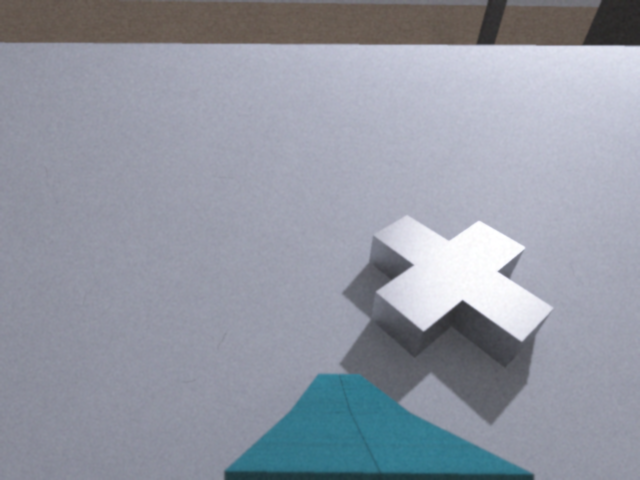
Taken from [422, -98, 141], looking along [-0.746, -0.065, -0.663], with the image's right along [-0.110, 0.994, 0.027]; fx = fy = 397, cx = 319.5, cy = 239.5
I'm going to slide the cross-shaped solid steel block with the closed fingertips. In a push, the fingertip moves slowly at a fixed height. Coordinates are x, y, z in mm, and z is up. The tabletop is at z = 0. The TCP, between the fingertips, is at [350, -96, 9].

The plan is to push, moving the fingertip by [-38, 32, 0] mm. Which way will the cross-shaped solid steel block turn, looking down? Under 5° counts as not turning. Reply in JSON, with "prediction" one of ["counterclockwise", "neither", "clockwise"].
{"prediction": "neither"}

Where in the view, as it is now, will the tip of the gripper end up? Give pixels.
[420, 311]
